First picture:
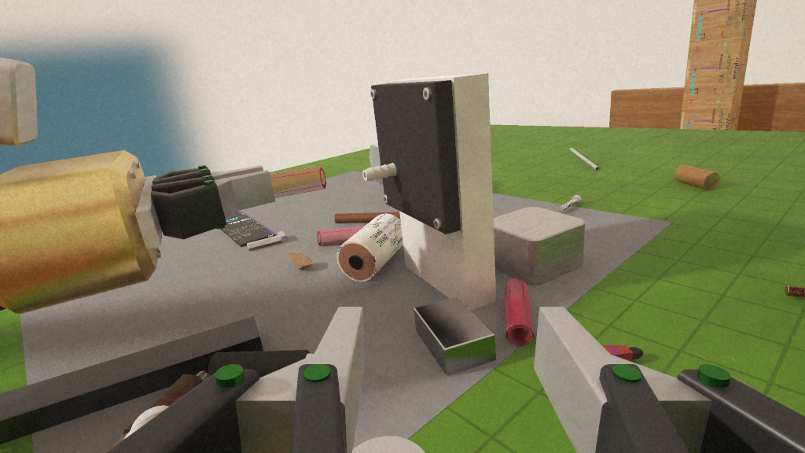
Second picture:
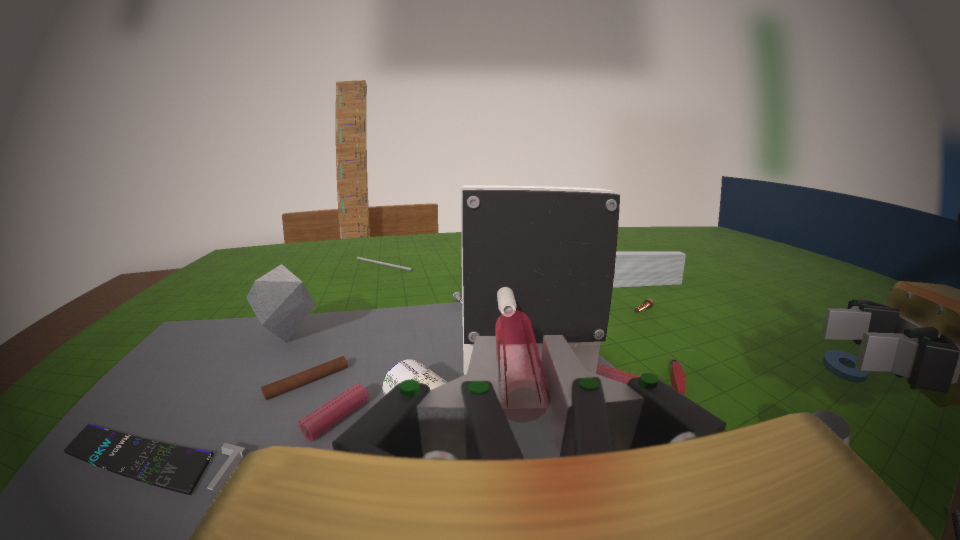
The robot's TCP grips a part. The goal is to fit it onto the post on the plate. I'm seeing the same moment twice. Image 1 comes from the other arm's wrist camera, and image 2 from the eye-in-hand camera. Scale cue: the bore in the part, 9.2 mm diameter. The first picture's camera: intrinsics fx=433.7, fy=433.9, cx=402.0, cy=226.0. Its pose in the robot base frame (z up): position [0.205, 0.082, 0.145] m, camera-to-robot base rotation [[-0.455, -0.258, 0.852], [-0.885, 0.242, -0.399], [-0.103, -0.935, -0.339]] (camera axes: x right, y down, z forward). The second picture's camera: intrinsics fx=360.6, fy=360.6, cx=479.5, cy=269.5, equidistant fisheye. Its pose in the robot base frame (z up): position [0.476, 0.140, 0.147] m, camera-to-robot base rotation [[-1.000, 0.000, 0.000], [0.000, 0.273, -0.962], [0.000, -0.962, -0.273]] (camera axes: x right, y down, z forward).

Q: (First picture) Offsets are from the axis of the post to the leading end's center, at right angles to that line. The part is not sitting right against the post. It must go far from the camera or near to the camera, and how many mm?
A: Far from the camera, by 0.9 mm.
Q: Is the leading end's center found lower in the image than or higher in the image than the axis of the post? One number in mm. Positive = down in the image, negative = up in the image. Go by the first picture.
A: -4.1
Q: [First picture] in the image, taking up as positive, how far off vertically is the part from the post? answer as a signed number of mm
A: +4.1 mm
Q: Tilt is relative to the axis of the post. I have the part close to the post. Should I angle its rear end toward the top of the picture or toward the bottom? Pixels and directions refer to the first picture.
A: Bottom
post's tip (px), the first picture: [364, 175]
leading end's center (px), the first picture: [322, 177]
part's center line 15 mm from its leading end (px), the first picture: [298, 181]
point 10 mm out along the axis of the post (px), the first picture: [350, 178]
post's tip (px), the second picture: [508, 310]
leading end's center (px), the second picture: [513, 326]
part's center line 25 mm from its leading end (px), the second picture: [517, 356]
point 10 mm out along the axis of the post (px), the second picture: [509, 318]
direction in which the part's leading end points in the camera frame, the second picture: [0.03, -0.24, 0.97]
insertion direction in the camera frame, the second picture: [0.00, -0.27, 0.96]
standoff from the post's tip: 27.5 mm
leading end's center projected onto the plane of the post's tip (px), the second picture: [508, 301]
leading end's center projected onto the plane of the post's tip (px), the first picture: [363, 169]
